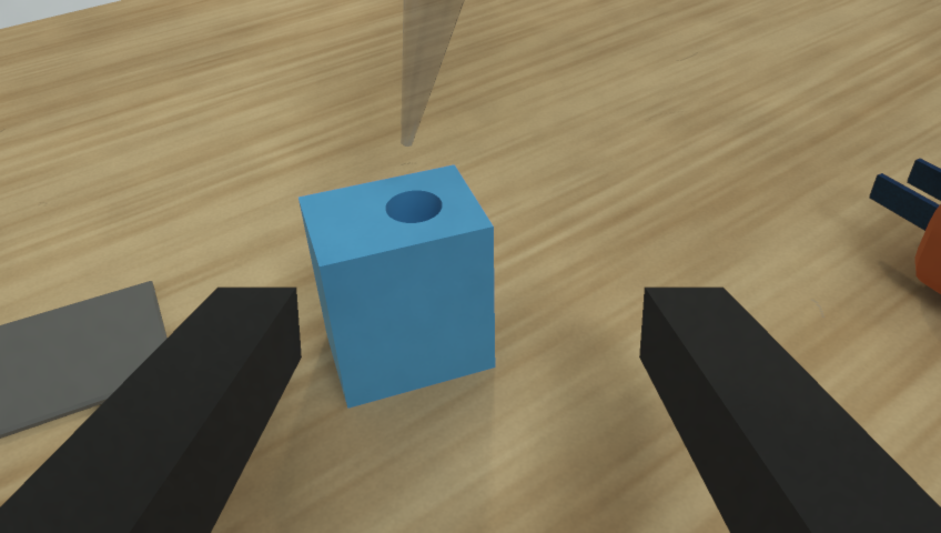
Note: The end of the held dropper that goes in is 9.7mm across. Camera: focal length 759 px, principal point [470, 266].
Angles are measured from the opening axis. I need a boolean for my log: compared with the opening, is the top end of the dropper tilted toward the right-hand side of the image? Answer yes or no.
yes
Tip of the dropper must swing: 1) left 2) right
2
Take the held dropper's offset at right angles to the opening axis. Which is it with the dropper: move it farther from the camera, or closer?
Move it closer to the camera, 0.7 mm.
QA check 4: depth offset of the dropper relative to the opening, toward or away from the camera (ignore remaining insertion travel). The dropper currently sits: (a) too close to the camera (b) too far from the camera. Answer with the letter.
b
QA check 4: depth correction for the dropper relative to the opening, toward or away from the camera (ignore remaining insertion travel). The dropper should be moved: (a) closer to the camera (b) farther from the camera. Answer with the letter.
a
